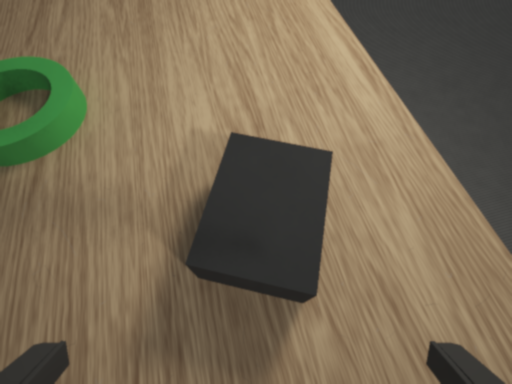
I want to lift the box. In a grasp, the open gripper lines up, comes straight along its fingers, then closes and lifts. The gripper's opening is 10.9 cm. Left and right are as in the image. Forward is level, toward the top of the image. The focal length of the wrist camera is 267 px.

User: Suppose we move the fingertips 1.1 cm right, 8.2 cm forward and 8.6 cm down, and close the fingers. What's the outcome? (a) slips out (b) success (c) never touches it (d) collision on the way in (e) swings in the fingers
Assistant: b

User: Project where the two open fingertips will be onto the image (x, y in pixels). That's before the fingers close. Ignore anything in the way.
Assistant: (191, 213) and (340, 214)

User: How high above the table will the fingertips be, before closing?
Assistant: 1.7 cm

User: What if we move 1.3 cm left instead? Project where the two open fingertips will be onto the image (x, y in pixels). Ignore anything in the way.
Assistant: (25, 352) and (385, 352)
